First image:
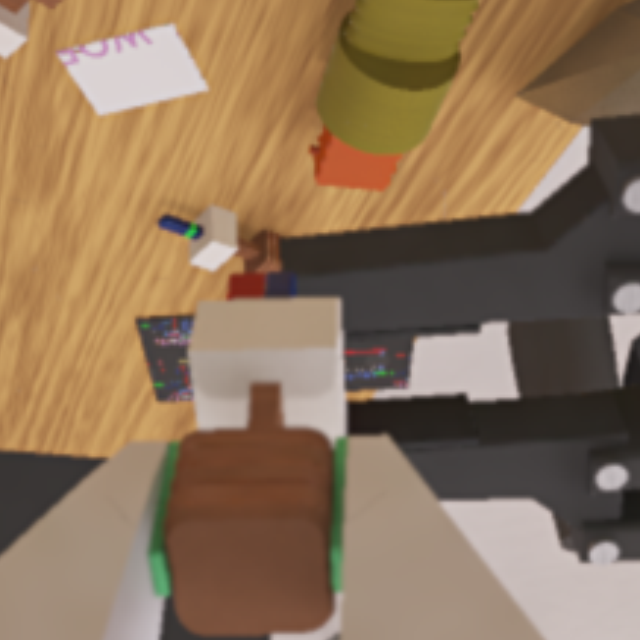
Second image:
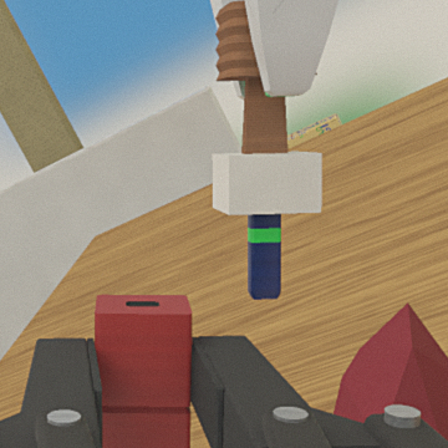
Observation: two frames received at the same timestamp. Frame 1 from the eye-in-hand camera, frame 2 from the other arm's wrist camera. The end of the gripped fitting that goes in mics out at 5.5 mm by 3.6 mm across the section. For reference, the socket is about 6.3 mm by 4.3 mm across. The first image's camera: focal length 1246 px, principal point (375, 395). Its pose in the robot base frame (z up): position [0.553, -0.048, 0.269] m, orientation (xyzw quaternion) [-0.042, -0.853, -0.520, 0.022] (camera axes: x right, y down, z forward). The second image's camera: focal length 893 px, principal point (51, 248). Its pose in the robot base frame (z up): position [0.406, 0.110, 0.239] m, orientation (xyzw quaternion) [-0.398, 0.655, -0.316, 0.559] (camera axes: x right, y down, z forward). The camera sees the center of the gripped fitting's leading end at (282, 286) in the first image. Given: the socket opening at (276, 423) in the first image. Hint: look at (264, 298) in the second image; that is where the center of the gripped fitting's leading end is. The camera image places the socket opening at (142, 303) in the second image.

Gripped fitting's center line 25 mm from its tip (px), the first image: (269, 403)
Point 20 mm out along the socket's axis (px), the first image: (273, 518)
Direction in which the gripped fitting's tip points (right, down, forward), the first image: [-0.01, -0.58, 0.81]
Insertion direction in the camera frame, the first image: [-0.05, -0.57, 0.82]
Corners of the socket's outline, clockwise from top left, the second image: (125, 301), (159, 301), (159, 306), (125, 306)
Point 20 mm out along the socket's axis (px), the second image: (143, 197)
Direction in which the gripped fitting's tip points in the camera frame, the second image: [0.03, 0.99, 0.13]
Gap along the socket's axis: 1 mm
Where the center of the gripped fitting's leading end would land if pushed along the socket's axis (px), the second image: (263, 305)
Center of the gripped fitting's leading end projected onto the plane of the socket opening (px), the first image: (282, 281)
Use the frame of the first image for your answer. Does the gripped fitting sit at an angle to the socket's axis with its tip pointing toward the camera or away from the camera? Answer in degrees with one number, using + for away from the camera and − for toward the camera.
-1
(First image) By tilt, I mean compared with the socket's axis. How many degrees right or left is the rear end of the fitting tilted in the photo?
2° left.
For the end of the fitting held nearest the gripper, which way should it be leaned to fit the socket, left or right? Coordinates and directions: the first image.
right
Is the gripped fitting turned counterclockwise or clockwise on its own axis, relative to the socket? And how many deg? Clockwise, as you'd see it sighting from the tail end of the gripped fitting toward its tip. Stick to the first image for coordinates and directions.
5° counterclockwise
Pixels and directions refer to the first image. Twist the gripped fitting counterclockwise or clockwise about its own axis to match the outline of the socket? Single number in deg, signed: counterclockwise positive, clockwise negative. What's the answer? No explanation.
-5
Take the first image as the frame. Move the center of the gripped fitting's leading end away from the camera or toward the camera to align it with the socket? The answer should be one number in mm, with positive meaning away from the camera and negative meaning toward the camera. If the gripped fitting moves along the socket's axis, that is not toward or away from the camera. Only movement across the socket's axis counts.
+22
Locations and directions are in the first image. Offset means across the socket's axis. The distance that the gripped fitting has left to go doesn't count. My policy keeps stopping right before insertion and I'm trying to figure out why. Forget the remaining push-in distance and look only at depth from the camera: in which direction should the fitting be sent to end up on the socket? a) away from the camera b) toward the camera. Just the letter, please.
a
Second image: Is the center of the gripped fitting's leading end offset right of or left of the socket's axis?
Right
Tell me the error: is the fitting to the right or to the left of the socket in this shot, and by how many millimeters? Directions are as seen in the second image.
To the right, 22 millimeters
